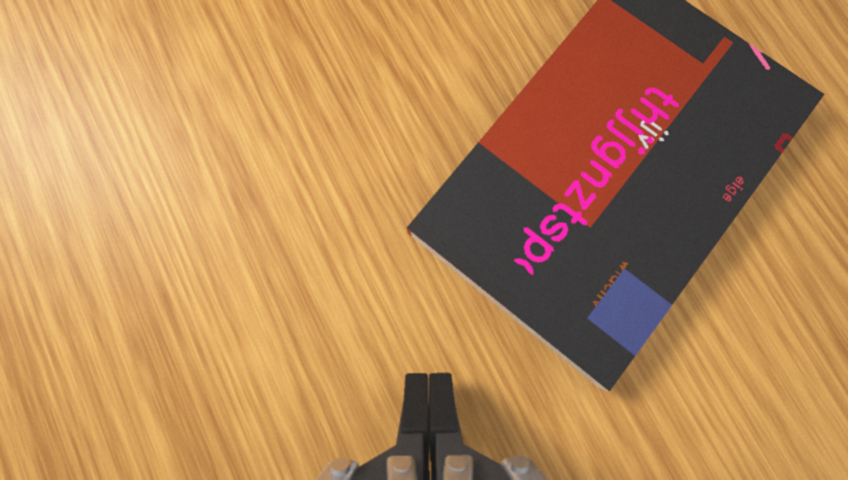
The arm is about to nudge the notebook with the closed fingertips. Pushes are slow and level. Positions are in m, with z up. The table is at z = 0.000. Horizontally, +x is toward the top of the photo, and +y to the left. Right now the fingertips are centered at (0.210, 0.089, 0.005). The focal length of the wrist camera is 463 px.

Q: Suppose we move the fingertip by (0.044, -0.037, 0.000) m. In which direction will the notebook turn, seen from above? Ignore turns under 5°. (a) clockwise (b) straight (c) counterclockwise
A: b
